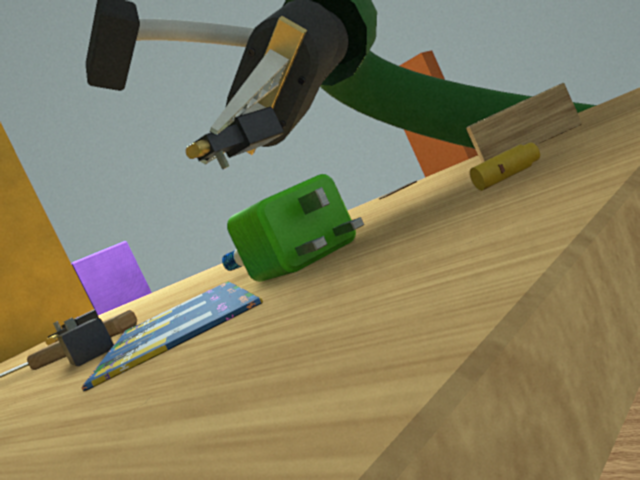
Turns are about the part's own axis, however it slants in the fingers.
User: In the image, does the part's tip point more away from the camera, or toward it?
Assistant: Toward
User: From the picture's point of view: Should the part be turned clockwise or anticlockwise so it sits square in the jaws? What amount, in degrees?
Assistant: 29° anticlockwise
